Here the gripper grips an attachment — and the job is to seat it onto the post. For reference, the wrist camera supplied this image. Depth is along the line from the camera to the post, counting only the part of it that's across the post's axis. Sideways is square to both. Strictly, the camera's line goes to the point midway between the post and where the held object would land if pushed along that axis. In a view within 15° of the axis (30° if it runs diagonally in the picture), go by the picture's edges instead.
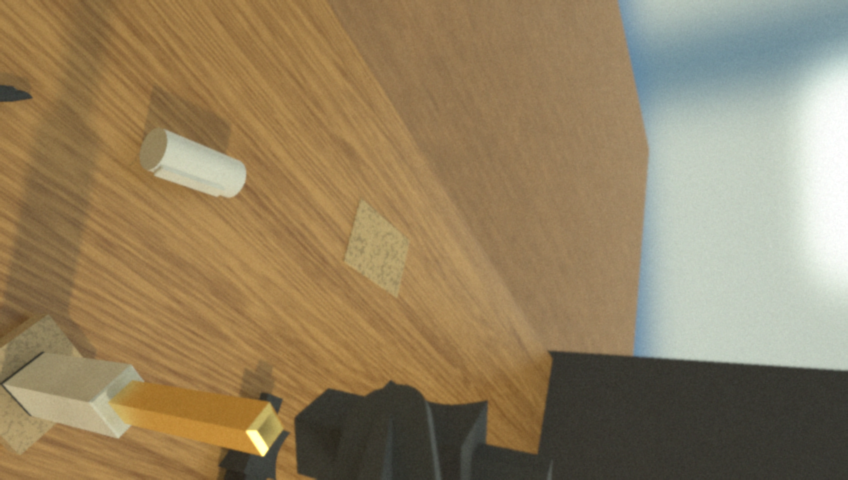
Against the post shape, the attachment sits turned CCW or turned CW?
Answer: CW
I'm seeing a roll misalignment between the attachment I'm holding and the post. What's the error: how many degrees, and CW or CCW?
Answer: 21° CW
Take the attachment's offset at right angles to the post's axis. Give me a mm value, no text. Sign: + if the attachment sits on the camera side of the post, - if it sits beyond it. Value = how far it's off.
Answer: -1.5
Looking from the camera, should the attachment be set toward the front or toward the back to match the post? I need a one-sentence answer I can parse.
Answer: It should be set toward the front.
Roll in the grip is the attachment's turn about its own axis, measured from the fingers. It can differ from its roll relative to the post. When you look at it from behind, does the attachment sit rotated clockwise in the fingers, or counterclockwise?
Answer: clockwise
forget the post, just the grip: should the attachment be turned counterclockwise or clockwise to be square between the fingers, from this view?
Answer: counterclockwise
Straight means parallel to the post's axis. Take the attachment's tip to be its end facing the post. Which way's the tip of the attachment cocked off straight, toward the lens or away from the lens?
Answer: Toward
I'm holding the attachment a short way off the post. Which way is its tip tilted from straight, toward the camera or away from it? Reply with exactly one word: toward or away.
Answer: toward
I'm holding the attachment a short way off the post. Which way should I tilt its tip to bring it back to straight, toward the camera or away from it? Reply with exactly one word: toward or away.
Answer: away
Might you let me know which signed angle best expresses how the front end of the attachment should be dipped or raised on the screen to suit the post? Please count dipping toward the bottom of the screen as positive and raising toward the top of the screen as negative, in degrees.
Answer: +3°
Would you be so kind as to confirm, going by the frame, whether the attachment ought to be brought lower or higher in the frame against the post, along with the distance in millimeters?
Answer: Lower, 1.9 mm
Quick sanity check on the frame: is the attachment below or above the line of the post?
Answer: Above
